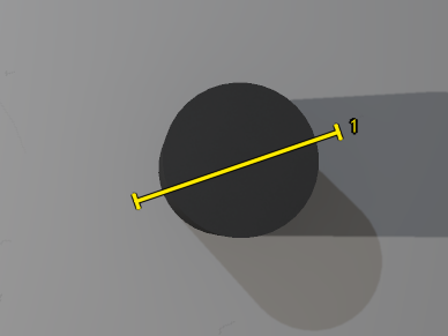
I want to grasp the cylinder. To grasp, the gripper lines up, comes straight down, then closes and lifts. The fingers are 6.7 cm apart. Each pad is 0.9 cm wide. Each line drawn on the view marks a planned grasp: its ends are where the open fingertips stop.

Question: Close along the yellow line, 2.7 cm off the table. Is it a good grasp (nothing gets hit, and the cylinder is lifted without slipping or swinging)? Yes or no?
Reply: Yes
